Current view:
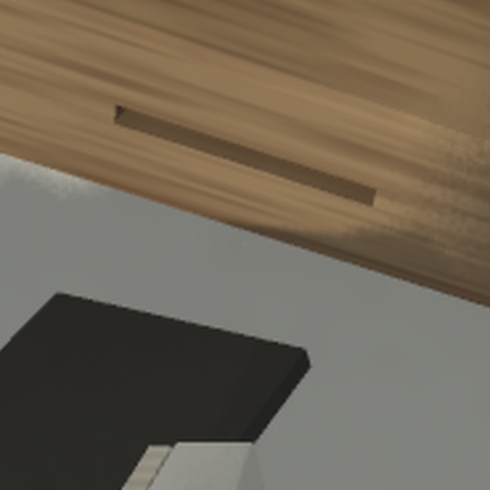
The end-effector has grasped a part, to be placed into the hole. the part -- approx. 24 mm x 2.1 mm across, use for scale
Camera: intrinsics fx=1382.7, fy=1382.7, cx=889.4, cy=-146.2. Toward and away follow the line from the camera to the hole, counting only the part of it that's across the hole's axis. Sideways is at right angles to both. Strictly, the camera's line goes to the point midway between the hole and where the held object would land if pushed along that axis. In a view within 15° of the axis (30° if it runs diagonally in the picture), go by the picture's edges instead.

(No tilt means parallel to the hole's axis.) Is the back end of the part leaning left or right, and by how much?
Left, 9°
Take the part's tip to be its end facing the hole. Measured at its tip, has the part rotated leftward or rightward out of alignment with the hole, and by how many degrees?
Rightward, 9°
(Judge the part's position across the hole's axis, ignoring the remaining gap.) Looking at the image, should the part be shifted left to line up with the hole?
Yes
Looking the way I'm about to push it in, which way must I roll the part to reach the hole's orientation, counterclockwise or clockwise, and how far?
Clockwise, 22°.
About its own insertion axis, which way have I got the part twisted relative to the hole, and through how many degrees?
Counterclockwise, through 22 degrees.
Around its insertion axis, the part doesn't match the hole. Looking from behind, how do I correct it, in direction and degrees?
Clockwise by 22°
